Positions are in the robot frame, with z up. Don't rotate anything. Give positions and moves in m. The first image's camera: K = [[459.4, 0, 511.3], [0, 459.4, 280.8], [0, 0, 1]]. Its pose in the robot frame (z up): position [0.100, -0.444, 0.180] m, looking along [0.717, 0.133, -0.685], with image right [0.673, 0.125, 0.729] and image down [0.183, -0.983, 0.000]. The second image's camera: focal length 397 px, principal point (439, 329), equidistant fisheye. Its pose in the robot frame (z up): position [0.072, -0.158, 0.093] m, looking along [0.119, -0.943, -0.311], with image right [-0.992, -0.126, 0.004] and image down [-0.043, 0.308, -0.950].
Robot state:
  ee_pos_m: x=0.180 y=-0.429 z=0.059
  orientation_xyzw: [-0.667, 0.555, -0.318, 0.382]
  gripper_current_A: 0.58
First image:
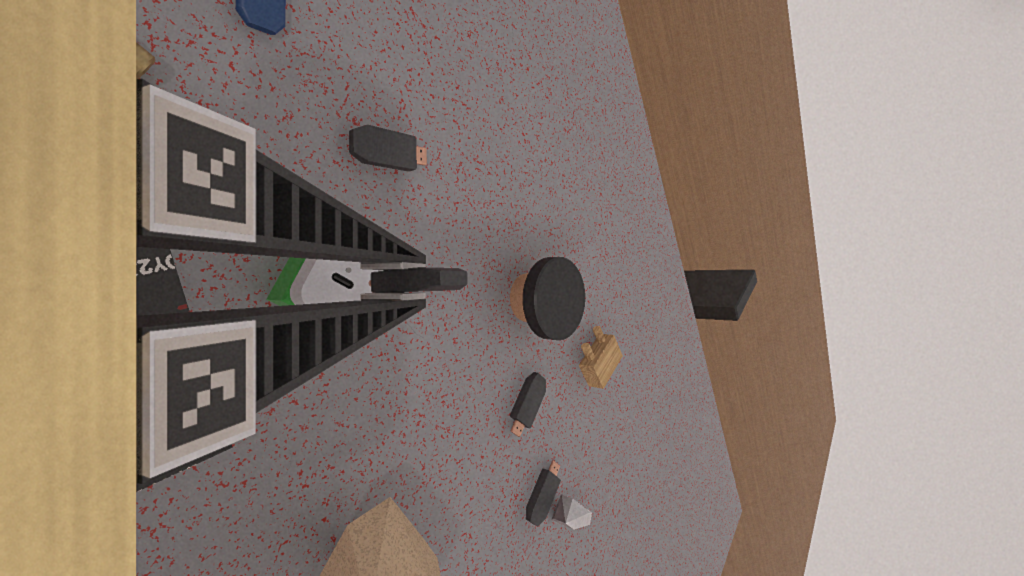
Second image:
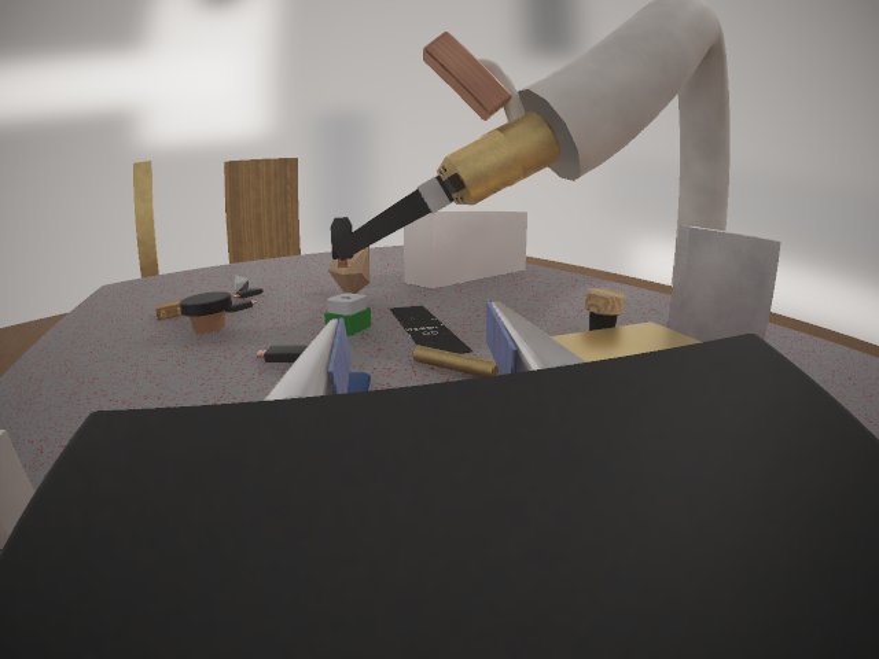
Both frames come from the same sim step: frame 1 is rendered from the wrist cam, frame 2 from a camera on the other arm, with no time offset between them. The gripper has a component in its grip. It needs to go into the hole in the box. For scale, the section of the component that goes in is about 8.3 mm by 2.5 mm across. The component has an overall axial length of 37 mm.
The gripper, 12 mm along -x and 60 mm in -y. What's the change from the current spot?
x=-0.012 y=-0.060 z=0.000

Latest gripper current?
0.58 A
